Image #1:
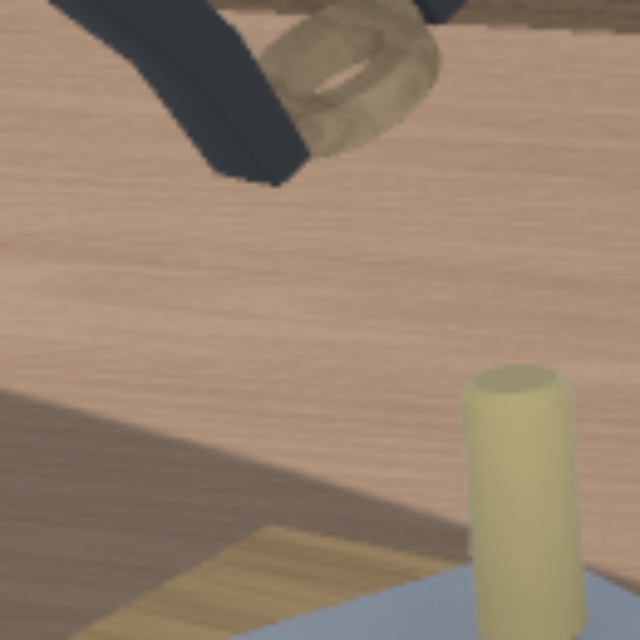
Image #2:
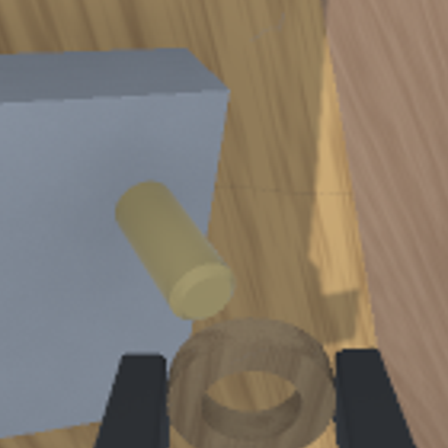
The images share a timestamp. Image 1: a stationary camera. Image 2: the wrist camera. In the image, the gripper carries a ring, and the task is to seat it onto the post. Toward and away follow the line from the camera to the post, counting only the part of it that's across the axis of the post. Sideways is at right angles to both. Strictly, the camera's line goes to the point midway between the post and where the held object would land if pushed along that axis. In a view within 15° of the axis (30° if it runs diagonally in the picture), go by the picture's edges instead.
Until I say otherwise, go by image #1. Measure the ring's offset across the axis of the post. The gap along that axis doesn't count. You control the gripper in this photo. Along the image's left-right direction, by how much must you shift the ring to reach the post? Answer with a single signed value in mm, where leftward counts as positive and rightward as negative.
-17 mm

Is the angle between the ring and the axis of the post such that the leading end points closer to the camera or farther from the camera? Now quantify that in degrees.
14° farther

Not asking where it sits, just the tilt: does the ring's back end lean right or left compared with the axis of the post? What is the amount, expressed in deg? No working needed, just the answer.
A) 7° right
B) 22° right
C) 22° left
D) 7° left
C

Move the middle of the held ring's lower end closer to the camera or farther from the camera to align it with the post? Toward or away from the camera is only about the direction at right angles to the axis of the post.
Closer
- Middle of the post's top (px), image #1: [514, 378]
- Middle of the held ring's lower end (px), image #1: [353, 96]
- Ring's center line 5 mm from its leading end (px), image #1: [335, 64]
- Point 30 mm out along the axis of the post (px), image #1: [498, 140]
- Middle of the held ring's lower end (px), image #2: [250, 377]
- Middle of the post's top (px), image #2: [207, 298]
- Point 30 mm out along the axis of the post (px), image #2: [285, 406]
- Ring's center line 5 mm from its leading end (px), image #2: [251, 401]
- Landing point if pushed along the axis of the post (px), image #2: [159, 245]
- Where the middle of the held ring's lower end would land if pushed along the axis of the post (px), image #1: [375, 371]
